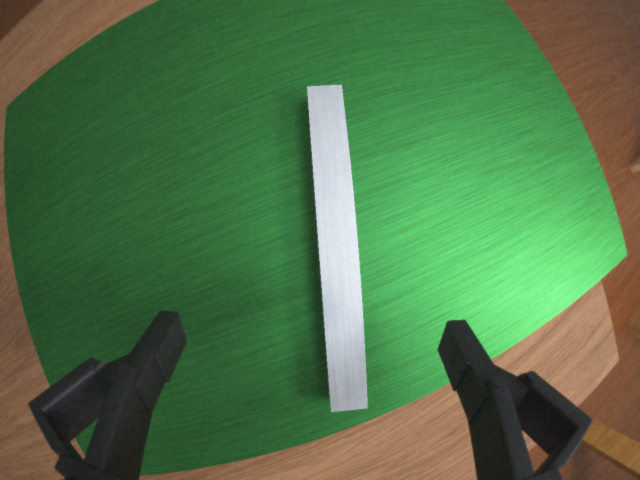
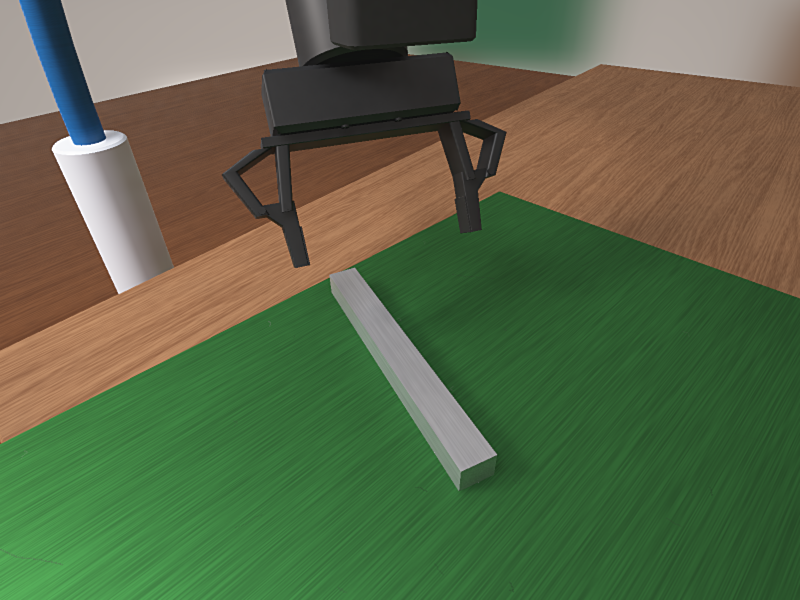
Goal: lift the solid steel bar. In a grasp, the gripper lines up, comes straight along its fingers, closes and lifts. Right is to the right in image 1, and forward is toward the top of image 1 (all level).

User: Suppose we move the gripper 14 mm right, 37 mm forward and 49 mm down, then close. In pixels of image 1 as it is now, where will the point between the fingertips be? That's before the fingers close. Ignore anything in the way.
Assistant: [338, 249]

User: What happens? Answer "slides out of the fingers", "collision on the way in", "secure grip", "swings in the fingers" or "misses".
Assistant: secure grip

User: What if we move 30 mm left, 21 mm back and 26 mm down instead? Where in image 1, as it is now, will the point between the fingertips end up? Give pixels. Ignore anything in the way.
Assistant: [251, 363]

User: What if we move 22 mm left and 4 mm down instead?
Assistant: [259, 333]

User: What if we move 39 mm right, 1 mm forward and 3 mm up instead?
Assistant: [410, 332]

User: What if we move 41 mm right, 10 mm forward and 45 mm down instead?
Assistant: [387, 298]
